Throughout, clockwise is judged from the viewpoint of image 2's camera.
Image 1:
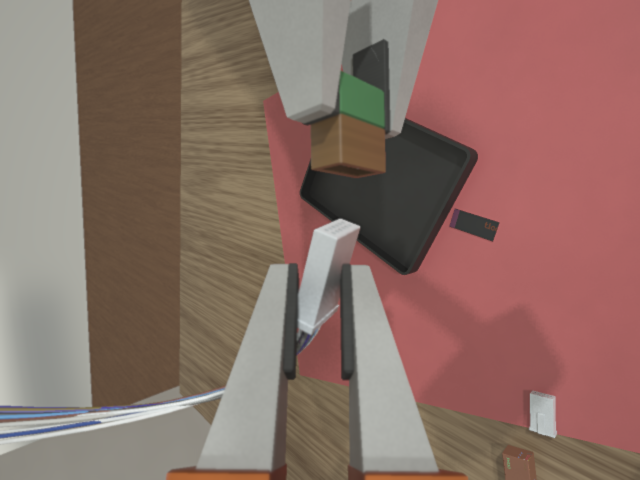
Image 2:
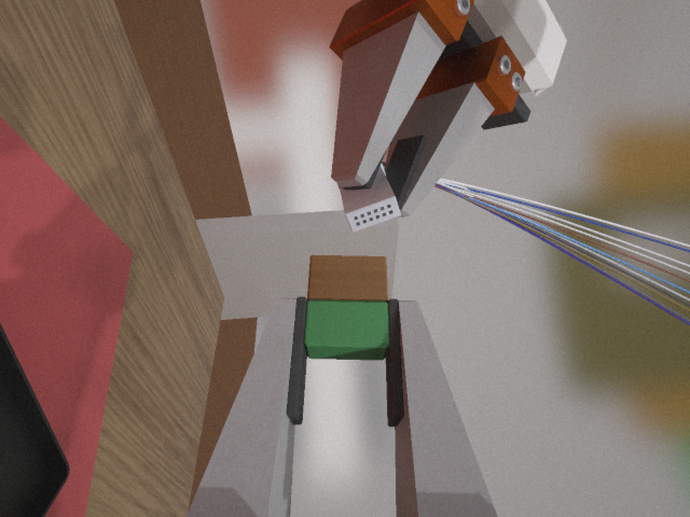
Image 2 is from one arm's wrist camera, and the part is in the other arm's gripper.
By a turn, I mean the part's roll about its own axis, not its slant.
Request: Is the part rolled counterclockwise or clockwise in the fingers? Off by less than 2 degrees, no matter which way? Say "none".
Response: Clockwise

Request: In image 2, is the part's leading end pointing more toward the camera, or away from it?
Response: Toward

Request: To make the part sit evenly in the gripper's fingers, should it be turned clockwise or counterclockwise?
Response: Counterclockwise
